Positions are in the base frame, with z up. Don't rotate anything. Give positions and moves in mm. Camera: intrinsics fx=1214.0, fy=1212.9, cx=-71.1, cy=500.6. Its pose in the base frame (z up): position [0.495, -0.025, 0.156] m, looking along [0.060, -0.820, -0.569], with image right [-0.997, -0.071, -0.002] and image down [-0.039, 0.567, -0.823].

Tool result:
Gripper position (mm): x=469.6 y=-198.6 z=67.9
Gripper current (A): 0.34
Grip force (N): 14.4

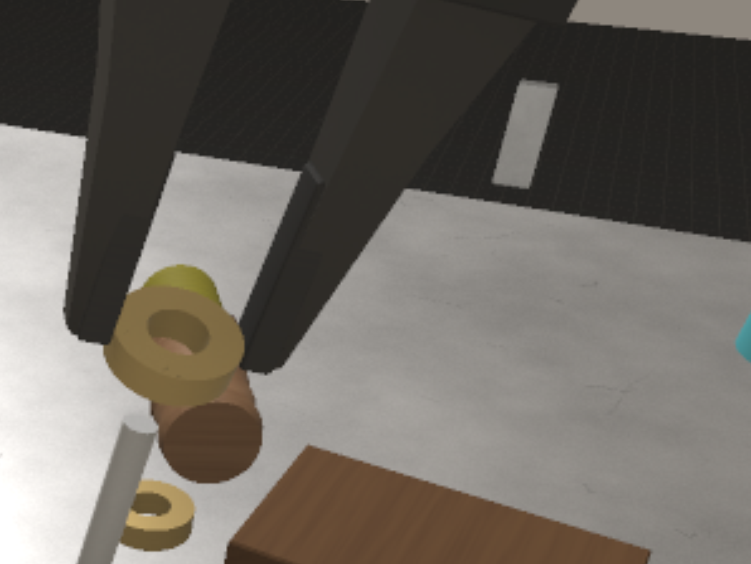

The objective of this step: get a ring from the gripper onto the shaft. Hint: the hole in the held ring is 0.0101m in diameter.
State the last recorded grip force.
14.4 N
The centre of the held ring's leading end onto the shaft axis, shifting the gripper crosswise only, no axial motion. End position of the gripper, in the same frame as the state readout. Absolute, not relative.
x=469.8 y=-201.1 z=67.9
